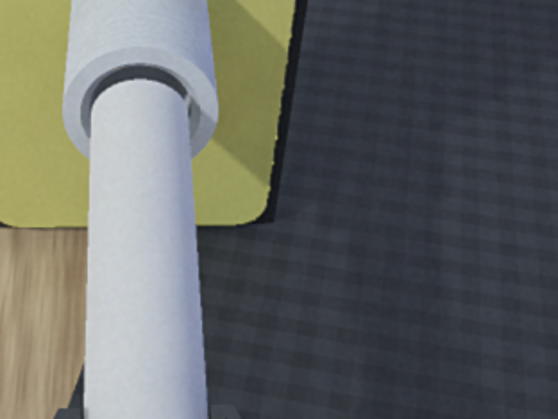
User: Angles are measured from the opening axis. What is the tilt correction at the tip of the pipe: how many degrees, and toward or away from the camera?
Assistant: 6° away from the camera
